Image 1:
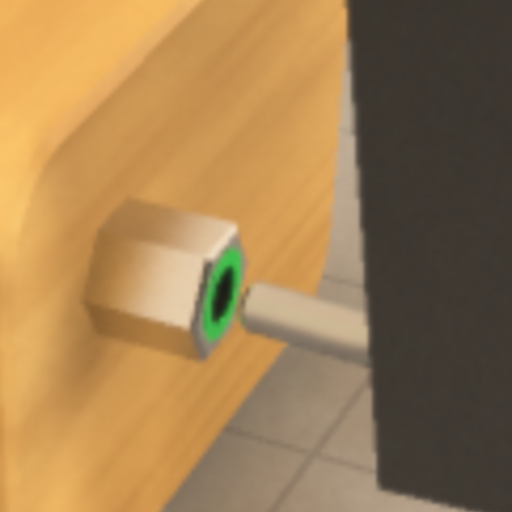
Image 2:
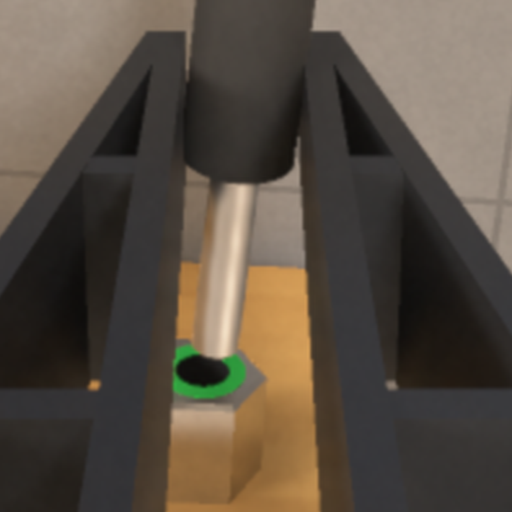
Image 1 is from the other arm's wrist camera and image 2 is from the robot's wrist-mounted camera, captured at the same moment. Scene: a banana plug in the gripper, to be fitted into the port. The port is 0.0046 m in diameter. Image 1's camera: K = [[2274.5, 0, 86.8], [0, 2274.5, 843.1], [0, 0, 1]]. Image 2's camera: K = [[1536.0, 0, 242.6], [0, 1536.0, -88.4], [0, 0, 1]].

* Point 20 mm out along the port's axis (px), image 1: (466, 357)
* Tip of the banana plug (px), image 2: (214, 349)
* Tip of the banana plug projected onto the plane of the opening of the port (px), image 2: (213, 373)
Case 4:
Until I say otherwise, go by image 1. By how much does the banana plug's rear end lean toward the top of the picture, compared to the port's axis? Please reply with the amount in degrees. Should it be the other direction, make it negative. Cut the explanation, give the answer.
-2
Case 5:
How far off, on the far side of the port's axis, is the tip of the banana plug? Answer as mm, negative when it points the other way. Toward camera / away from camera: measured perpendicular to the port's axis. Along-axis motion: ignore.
-1.0
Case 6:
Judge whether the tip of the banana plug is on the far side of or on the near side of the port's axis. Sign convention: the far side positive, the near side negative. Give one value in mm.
-1.0
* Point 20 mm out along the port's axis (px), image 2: (213, 156)
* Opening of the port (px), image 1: (222, 294)
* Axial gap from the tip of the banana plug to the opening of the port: 2.4 mm
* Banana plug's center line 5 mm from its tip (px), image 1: (305, 321)
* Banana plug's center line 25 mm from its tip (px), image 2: (246, 75)
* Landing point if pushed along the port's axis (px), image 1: (218, 296)
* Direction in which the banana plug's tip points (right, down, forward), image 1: [-0.87, -0.35, 0.34]
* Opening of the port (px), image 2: (202, 370)
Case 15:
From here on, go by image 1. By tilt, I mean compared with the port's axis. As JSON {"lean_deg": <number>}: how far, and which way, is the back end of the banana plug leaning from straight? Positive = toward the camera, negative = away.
{"lean_deg": 2}
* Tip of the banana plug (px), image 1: (246, 303)
